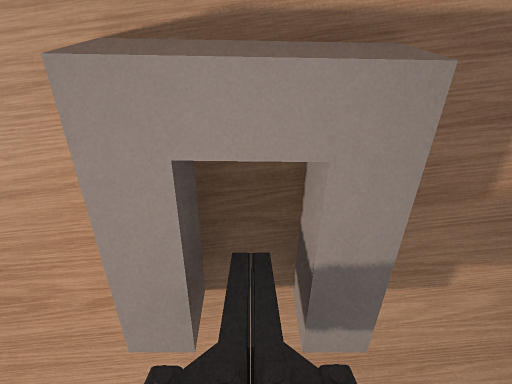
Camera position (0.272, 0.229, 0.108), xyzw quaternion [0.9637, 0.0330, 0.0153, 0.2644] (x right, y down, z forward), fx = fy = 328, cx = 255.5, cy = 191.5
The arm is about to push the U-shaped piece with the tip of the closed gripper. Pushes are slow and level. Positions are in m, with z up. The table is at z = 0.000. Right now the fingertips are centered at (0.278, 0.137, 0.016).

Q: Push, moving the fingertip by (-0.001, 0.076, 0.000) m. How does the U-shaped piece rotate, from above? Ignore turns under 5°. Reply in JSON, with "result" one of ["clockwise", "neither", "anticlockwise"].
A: {"result": "neither"}

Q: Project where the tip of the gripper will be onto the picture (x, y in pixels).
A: (265, 68)

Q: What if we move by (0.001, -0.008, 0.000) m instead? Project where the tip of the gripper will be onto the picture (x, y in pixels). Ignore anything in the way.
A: (252, 291)
